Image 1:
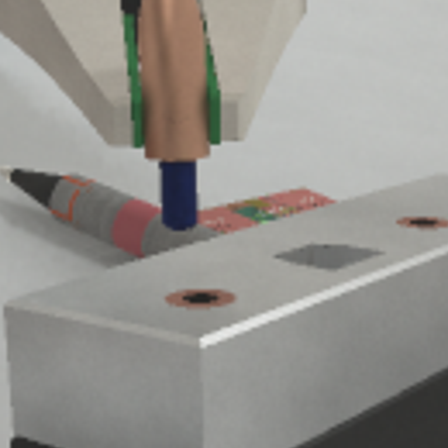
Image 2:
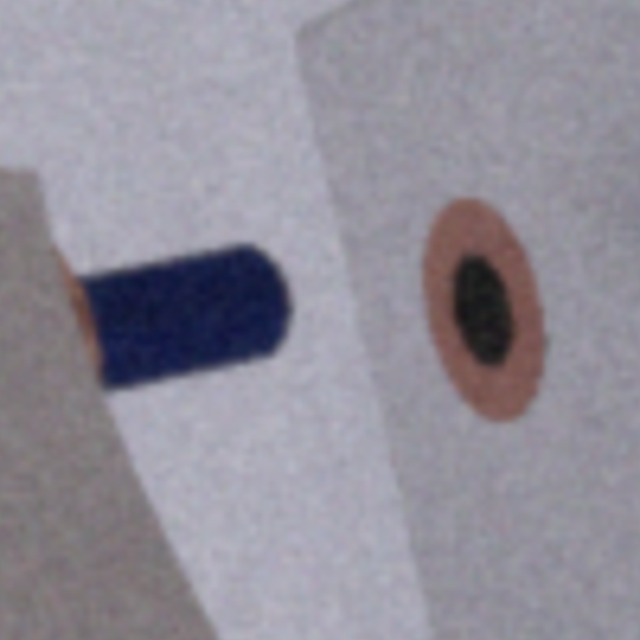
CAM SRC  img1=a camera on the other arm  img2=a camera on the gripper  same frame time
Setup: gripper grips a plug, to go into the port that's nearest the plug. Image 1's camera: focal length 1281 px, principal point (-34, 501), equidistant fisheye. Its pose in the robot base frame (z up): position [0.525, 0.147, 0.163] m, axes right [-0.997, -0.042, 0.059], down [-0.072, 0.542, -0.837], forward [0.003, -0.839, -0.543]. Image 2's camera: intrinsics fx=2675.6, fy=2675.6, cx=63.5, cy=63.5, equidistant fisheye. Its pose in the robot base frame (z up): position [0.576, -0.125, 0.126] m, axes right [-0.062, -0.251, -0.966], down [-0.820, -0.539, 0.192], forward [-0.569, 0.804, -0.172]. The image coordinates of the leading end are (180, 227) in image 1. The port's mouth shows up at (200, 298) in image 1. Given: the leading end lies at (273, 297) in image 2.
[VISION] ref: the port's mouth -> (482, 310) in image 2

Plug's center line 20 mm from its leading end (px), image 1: (174, 96)
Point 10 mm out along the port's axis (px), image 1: (198, 235)
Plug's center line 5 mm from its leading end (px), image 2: (176, 317)
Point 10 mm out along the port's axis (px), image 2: (302, 350)
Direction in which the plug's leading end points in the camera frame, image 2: [0.91, -0.15, 0.38]
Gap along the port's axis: 11 mm
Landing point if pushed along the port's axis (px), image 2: (483, 252)
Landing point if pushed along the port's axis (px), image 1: (183, 300)
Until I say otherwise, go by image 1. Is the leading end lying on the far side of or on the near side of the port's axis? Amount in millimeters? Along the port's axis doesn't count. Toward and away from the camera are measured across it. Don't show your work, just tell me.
1 mm to the near side
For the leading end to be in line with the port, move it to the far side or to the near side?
Far side
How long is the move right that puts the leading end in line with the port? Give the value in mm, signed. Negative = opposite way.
3
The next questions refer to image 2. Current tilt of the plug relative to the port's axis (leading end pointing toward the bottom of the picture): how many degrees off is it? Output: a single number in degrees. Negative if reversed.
0
